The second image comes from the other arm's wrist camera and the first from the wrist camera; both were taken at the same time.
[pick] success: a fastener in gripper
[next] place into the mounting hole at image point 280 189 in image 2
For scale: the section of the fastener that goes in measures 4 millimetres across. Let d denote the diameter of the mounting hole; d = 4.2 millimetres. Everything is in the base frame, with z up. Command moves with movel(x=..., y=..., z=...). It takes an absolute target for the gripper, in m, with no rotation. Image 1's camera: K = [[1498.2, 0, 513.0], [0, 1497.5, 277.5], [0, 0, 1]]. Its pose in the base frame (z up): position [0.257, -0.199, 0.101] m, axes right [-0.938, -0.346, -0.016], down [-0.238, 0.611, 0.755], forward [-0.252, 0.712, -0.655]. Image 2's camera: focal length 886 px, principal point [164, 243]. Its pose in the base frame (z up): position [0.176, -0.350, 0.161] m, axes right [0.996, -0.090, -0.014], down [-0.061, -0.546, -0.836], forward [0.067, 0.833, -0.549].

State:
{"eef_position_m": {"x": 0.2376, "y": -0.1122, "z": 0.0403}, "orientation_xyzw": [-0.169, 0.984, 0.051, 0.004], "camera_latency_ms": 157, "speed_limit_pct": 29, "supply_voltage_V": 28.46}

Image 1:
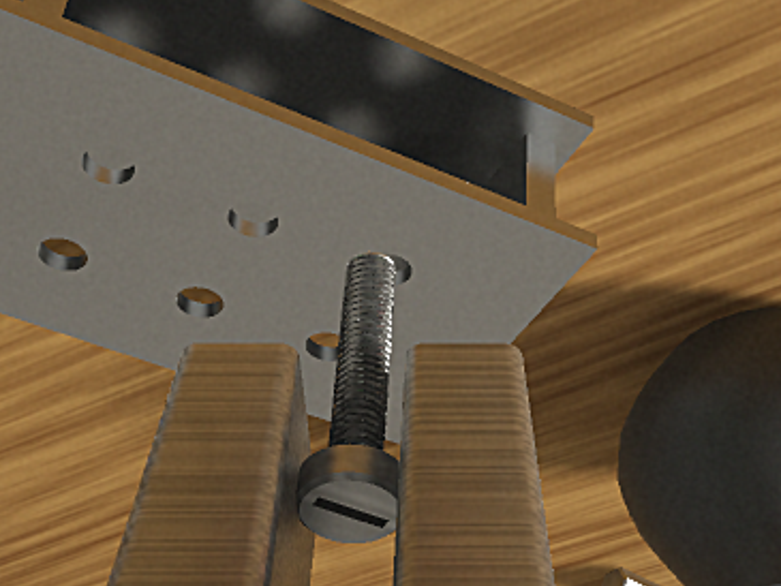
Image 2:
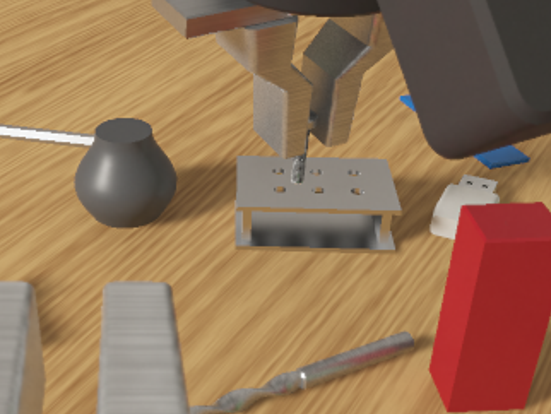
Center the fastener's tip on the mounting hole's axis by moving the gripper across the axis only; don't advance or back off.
movel(x=0.2343, y=-0.1038, z=0.0403)
